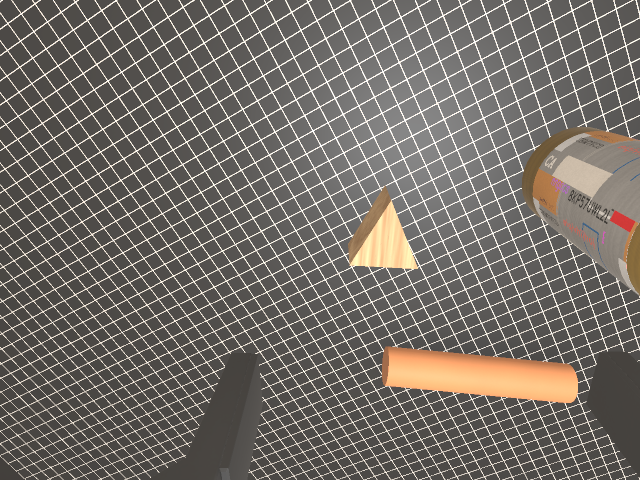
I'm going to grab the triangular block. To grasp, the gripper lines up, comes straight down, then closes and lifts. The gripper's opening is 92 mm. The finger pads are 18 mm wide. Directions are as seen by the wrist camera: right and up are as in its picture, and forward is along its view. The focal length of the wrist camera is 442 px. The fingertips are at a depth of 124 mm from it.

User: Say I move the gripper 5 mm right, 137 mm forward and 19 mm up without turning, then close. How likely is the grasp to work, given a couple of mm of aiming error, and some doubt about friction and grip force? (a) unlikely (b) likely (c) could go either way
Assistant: a

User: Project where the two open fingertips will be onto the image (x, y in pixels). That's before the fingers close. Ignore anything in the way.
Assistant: [299, 273] and [455, 272]

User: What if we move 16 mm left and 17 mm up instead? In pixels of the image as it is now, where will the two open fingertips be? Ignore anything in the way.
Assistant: [204, 319] and [533, 317]

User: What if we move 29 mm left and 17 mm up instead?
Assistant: [157, 317] and [484, 315]

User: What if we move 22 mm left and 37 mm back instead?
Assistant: [126, 435] and [592, 437]

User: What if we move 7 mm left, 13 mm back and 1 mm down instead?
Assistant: [227, 401] and [597, 401]
